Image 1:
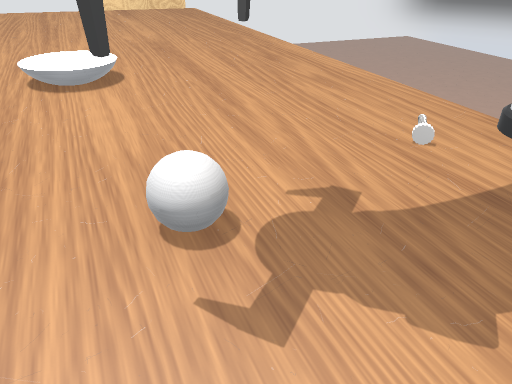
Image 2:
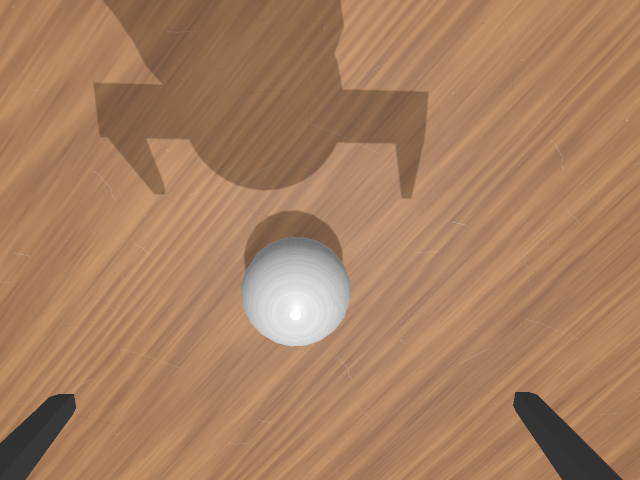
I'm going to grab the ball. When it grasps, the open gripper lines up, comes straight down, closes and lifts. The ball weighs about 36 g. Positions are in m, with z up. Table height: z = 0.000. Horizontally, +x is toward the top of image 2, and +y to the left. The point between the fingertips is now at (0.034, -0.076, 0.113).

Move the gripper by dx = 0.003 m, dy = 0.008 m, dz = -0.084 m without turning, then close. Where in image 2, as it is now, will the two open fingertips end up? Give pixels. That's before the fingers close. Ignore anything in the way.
(155, 269) and (405, 271)

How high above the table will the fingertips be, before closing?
0.030 m

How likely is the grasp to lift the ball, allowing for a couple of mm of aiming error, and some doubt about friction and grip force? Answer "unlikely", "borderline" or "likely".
borderline

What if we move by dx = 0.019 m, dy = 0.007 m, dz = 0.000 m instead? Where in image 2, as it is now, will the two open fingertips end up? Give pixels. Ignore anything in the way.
(28, 330) and (493, 331)

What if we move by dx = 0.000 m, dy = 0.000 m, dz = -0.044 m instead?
(142, 316) and (453, 317)

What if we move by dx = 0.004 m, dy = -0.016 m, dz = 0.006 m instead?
(129, 403) and (594, 400)

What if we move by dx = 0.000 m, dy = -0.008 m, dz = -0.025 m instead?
(146, 345) and (501, 346)

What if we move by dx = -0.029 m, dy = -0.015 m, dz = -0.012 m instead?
(166, 460) and (532, 456)
